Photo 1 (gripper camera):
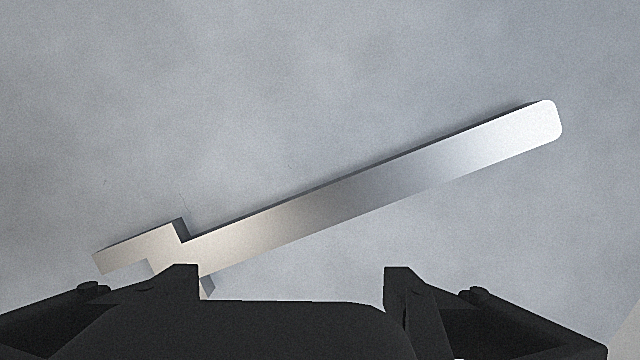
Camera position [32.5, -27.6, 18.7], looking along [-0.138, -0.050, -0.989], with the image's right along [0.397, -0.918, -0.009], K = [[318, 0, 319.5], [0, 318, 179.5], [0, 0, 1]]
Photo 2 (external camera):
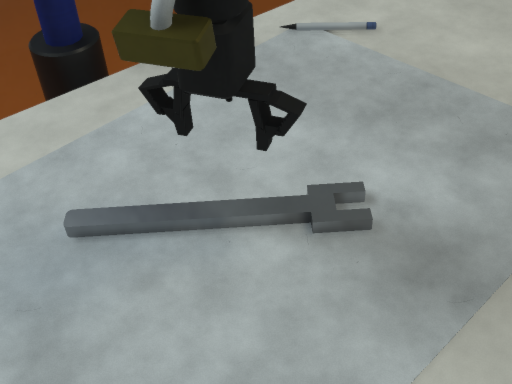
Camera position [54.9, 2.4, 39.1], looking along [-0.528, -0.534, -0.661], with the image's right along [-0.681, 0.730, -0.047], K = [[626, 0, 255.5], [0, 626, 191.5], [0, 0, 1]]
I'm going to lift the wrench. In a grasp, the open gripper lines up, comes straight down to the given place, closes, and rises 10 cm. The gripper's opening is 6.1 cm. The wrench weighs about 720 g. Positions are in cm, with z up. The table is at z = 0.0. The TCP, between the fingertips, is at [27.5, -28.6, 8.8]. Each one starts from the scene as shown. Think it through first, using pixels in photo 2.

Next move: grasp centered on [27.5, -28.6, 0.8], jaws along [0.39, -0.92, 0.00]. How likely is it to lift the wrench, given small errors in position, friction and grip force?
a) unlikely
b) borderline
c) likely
Open fingertips: [200, 202] and [263, 216]
Their height above the table: 0.8 cm
Way in: a finger hits the wrench at [198, 201].
Answer: a

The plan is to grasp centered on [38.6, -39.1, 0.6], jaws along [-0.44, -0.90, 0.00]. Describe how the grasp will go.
Open fingertips: [56, 203] and [65, 247]
Their height above the table: 0.6 cm
Way in: clear.
The fingers overlap it by 0.8 cm from their tips.
They meet a corner or a slope.
That's too steep for friction to hold.
Answer: It slips out as the fingers close.
